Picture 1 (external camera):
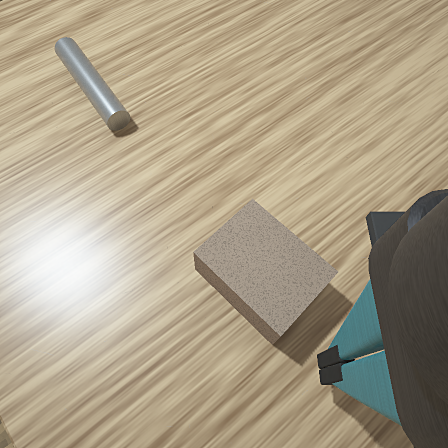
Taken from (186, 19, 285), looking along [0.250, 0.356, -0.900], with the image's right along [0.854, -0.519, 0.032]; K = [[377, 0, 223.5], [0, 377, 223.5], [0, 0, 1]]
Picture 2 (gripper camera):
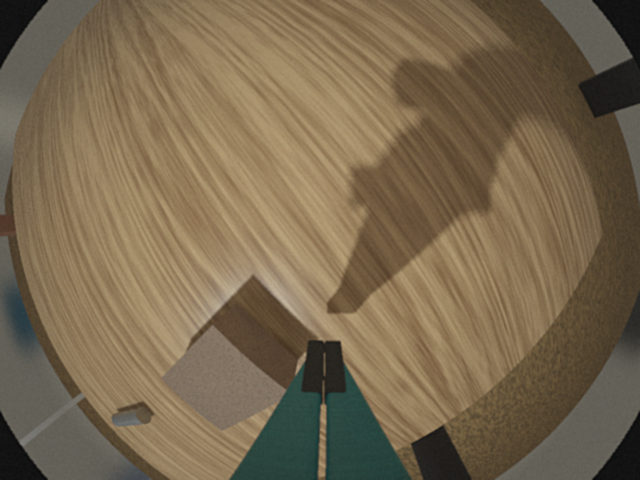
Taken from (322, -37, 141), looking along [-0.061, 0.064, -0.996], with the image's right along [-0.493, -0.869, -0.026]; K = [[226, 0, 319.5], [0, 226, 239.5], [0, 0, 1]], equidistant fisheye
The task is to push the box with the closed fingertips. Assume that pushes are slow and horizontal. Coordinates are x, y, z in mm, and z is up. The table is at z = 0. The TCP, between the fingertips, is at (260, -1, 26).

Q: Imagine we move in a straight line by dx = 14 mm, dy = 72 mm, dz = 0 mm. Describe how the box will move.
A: It slides, and turns counterclockwise by about 20° (seen from above).
